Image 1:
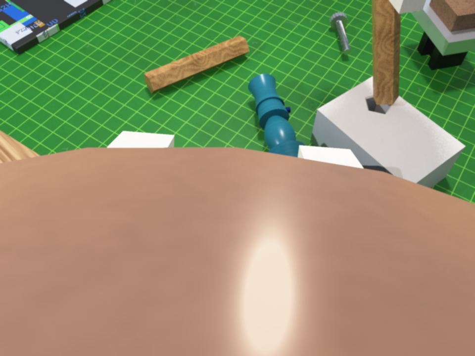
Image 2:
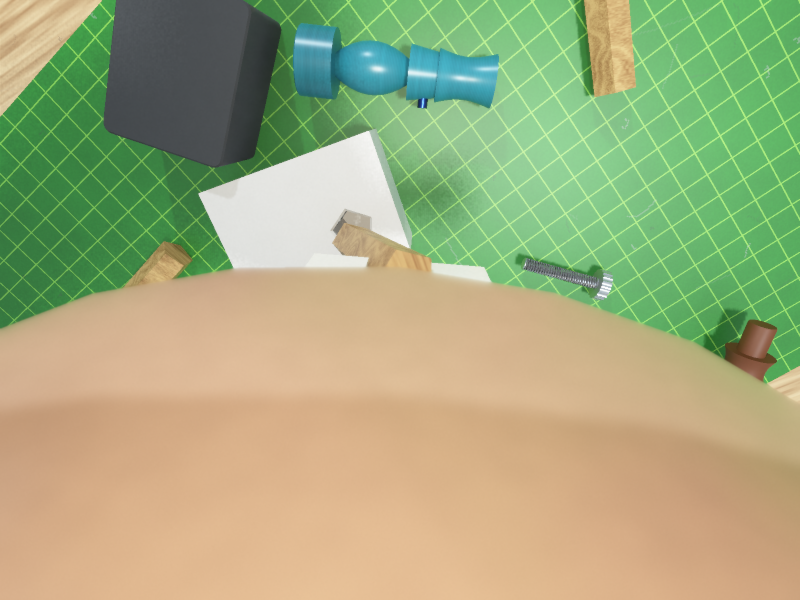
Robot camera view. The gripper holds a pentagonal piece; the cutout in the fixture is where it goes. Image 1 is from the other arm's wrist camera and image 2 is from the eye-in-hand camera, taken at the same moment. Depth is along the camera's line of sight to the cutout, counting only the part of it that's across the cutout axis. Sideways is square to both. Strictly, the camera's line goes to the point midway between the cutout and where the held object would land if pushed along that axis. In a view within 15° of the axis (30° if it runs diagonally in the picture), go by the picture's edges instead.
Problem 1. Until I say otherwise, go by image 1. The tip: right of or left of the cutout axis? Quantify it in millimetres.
right, 2.3 mm
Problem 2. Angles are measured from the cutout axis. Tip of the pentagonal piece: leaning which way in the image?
Right
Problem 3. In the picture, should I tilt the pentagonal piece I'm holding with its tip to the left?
Yes
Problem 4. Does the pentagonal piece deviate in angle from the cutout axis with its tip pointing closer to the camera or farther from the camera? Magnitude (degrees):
closer, 9°
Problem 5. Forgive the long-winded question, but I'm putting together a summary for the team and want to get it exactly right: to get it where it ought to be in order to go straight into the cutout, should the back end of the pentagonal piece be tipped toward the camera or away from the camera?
Toward
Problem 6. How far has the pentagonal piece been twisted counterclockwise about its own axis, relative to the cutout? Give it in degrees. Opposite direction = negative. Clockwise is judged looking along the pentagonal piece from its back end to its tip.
1
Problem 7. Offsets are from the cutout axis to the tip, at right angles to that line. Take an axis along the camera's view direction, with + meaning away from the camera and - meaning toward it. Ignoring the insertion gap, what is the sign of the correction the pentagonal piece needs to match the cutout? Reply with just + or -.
-
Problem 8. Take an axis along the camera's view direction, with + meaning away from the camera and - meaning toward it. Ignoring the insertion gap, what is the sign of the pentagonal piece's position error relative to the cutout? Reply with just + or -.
+
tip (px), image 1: (385, 98)
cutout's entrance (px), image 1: (378, 103)
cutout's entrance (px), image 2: (353, 230)
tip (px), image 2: (351, 241)
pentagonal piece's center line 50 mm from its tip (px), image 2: (386, 265)
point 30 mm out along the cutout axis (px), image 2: (339, 253)
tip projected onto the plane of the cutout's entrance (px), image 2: (352, 239)
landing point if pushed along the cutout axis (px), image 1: (384, 102)
